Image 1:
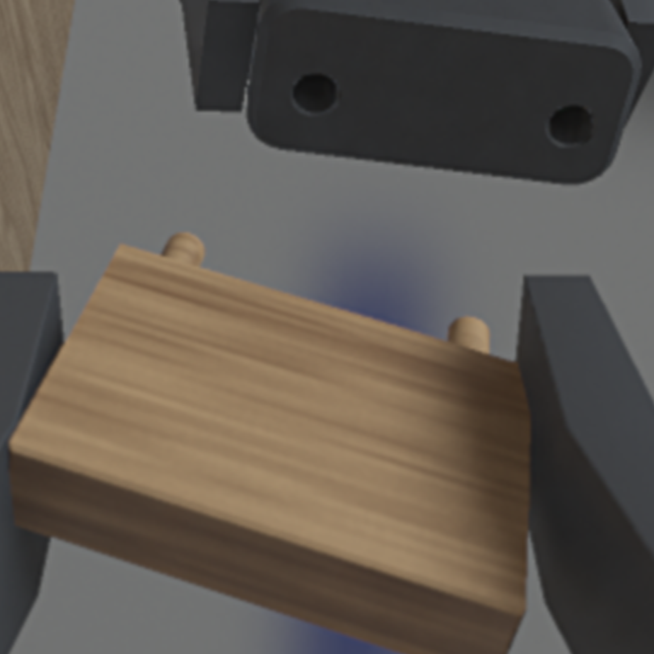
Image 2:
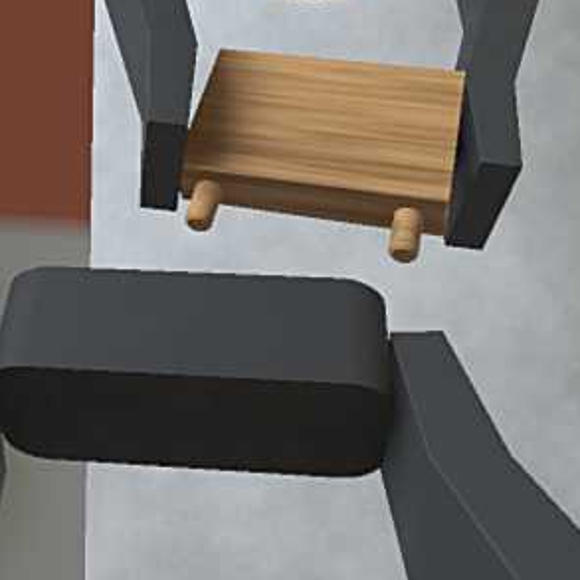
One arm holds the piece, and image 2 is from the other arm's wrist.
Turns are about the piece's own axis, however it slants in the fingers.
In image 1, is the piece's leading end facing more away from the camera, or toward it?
away
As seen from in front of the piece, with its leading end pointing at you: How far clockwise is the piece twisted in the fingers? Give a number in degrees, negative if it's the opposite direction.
-11.8
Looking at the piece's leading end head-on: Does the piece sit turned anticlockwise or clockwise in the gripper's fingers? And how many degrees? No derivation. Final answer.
anticlockwise, 11.8 deg
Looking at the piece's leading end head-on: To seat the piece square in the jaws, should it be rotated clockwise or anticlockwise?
clockwise
